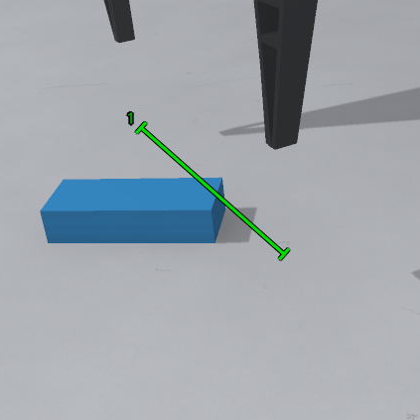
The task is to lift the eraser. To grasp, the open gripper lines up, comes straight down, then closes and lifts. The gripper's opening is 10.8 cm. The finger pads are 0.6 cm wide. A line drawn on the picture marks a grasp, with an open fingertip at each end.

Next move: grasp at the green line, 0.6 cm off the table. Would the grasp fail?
Yes.
